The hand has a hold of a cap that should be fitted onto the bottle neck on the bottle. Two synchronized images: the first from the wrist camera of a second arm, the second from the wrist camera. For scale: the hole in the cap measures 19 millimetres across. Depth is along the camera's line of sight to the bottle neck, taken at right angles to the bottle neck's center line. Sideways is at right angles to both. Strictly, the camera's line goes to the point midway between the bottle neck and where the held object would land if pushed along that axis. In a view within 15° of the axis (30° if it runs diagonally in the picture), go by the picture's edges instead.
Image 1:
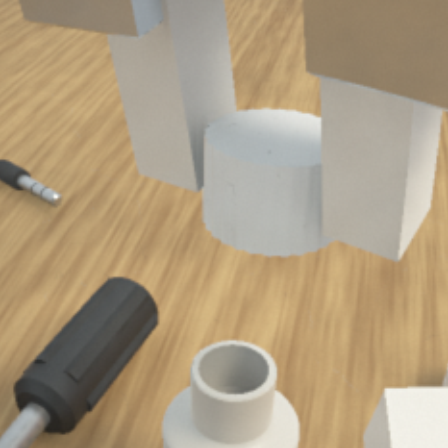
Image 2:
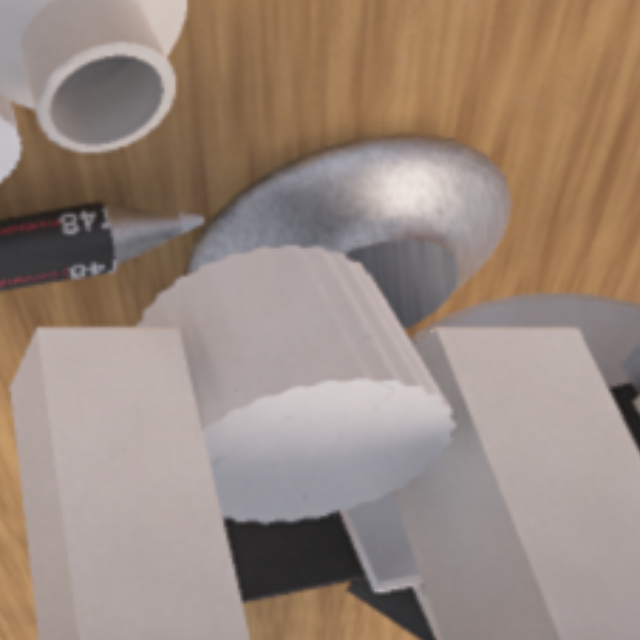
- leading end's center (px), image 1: (272, 218)
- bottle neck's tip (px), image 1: (233, 368)
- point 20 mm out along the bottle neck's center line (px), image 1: (237, 292)
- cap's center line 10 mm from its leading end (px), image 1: (276, 165)
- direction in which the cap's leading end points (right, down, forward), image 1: [-0.03, 0.78, 0.63]
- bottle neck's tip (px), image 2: (106, 102)
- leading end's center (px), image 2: (250, 326)
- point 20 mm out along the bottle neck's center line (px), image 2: (146, 208)
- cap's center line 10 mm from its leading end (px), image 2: (287, 408)
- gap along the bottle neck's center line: 37.9 mm
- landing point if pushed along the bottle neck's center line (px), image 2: (150, 98)
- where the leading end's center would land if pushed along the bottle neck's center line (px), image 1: (259, 378)

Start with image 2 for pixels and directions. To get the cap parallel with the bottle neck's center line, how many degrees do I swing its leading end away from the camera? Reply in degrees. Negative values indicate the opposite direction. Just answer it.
-2
